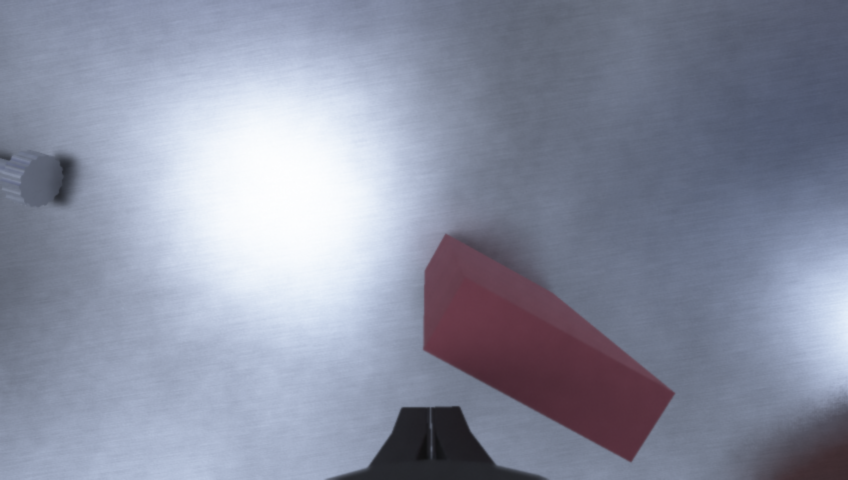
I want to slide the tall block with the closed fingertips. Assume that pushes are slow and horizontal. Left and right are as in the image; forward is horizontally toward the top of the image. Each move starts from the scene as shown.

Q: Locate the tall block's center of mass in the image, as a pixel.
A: (509, 312)

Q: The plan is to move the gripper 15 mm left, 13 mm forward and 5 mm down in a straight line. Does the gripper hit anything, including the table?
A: No

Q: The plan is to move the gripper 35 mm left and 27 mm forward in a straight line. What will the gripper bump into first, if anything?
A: Nothing
